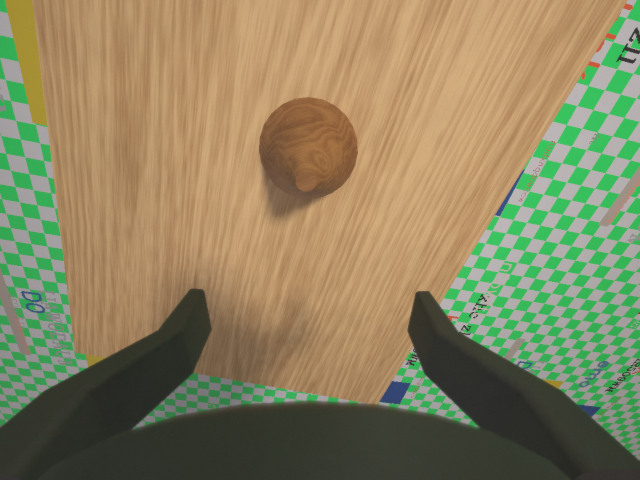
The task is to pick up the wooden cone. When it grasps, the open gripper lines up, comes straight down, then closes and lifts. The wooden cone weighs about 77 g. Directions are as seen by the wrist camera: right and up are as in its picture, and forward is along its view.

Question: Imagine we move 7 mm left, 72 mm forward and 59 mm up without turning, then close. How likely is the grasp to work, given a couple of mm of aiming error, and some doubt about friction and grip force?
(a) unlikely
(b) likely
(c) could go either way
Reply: b
